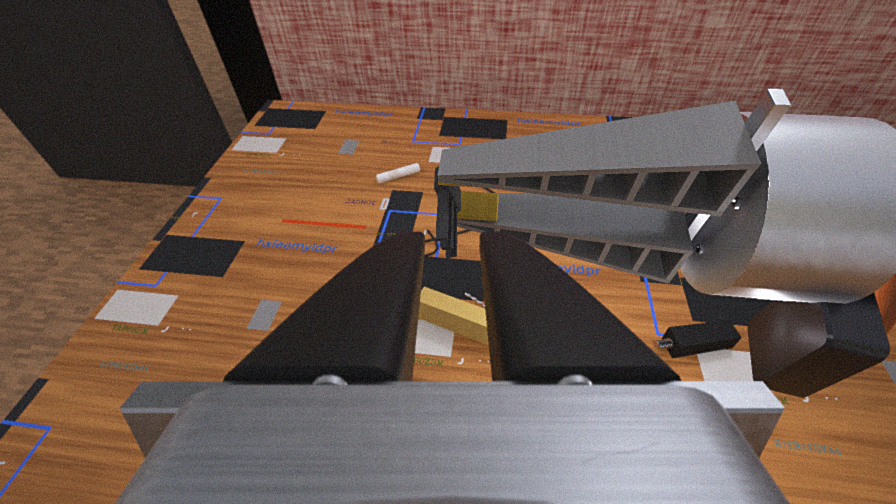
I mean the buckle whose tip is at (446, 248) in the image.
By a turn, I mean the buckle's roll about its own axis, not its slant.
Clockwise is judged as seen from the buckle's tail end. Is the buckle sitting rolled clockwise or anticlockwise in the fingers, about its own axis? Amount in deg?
Clockwise, 15°
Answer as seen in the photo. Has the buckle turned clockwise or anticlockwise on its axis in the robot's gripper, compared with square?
Anticlockwise
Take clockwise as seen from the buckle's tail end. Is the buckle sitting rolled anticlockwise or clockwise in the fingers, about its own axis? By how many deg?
Clockwise, 15°
